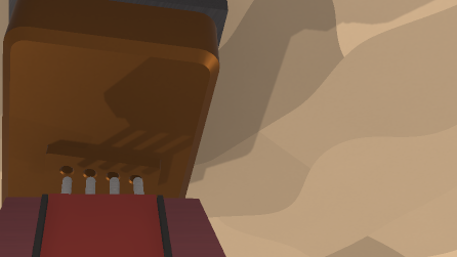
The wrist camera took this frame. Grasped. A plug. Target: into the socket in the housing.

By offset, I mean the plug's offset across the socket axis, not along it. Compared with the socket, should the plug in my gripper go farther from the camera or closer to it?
It should go farther from the camera.
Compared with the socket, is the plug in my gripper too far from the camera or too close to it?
It's too close to the camera.
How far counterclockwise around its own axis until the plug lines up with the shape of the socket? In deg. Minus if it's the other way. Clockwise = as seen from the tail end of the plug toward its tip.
-6
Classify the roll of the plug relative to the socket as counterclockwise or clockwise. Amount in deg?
Counterclockwise, 6°
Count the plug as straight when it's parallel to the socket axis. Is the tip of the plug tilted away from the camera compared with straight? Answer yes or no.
yes
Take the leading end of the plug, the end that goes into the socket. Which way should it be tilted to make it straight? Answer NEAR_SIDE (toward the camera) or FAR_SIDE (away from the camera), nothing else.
NEAR_SIDE
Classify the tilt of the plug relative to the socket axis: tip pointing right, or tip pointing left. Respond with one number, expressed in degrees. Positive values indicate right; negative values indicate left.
-3
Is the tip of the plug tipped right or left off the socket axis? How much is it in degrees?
Left, 3°
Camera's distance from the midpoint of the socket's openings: 14.9 cm
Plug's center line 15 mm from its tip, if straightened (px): (95, 242)
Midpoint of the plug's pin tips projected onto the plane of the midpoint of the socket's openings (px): (103, 172)
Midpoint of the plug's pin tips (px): (102, 181)
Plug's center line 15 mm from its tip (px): (102, 222)
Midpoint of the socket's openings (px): (101, 175)
